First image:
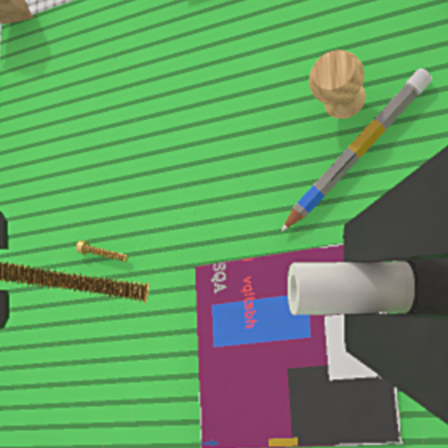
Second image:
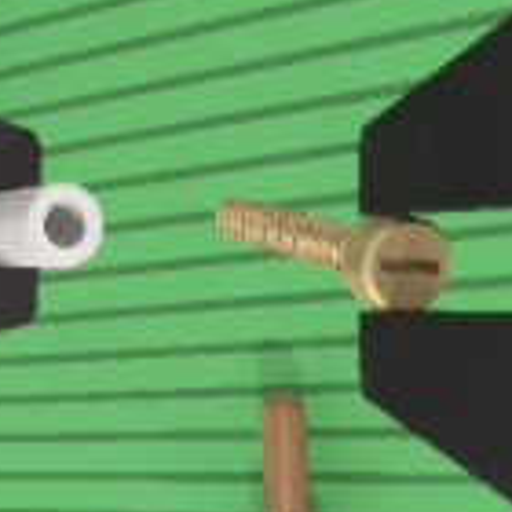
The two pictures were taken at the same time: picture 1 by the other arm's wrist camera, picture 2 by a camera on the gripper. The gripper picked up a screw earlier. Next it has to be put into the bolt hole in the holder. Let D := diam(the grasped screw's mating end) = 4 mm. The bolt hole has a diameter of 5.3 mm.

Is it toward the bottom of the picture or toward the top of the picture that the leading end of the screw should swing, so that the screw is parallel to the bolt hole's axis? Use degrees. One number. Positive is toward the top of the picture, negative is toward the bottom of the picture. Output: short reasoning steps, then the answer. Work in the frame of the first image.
Leading end at [147, 293]
20 mm back along its center line: [39, 276]
If it were straight, that would be at [39, 295]
The difference has a component of 18.0 px toward the top of the picture
At about 5.46 px/mm, that's 18.0 / 5.46 = 3.3 mm
Its back end leans asin(3.3 / 20) = 9° that way, so its leading end points toward the bottom of the picture
Answer: 9

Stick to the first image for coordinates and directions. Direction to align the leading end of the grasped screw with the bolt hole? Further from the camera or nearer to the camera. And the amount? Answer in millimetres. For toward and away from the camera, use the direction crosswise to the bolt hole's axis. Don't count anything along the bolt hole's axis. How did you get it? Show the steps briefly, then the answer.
The first image: leading end at [147, 293], bolt hole at [293, 289]
The second image: leading end at [232, 215], bolt hole at [65, 225]
Let g be the gap along the axis, d the offset away from the first image's camera, and s the offset downward in the first image
s ≈ 0.3 mm
In the first image it looks 26.9 mm out along the axis: 0.98 g + 0.22 d = 26.9
In the second image it looks 16.3 mm out along the axis: 0.43 g + 0.9 d + 0.1 s = 16.3
Solving: g = 26.2 mm, d = 5.6 mm
Answer: nearer, 5.6 mm

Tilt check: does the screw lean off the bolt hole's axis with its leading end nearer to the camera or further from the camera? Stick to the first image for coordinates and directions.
further
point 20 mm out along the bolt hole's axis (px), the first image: [182, 291]
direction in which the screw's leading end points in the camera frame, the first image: [0.98, 0.14, 0.17]
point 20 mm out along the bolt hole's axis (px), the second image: [151, 218]
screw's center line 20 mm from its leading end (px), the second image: [335, 244]
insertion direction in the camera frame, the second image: [-0.39, -0.03, 0.92]
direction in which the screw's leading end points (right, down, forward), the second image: [-0.28, -0.20, 0.94]
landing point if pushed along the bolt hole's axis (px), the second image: [109, 224]
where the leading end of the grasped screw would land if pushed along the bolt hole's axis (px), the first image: [286, 290]
